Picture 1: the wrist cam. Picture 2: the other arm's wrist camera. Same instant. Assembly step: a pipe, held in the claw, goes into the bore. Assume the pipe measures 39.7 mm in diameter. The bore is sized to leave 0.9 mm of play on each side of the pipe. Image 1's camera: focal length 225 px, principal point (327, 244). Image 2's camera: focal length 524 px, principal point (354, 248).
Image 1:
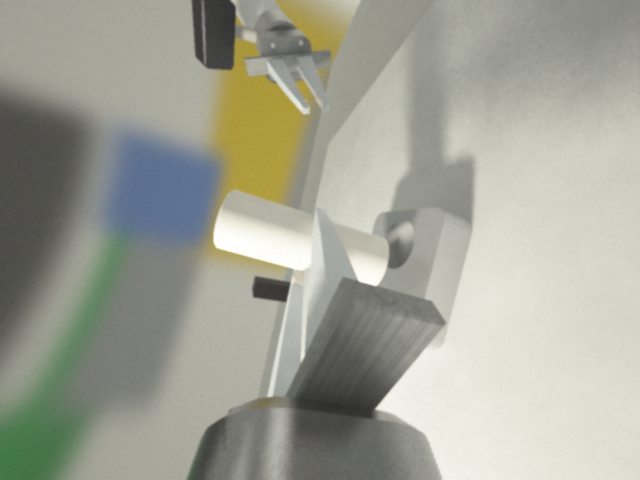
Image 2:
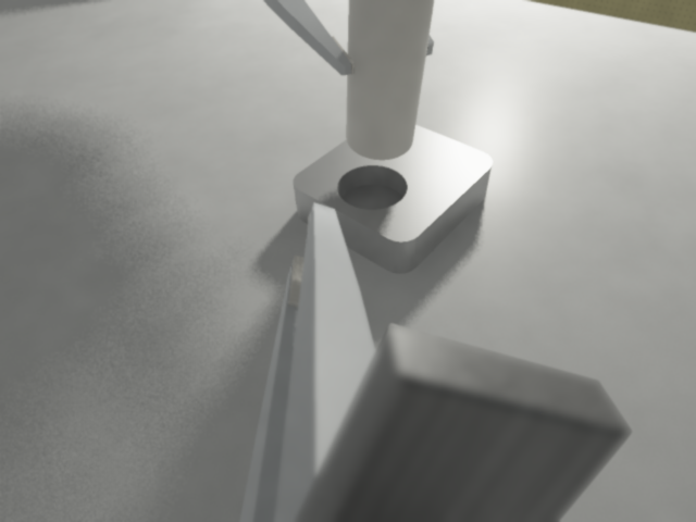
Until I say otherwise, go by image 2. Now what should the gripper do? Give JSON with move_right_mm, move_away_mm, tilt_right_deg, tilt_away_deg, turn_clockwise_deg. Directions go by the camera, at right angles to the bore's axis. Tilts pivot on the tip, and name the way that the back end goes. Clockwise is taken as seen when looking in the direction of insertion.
{"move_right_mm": -4.2, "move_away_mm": -19.9, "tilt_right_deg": -3, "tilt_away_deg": 6, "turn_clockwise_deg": 0}
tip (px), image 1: (374, 262)
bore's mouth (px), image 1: (396, 244)
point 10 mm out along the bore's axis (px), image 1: (386, 241)
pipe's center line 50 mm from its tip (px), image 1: (312, 244)
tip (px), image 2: (379, 137)
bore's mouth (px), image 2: (372, 186)
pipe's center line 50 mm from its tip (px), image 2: (386, 60)
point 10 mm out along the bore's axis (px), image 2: (372, 172)
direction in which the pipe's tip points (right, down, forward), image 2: [-0.03, 0.61, 0.79]
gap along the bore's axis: 2.09 cm
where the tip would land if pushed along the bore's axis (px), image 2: (379, 165)
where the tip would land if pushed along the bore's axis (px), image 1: (397, 267)
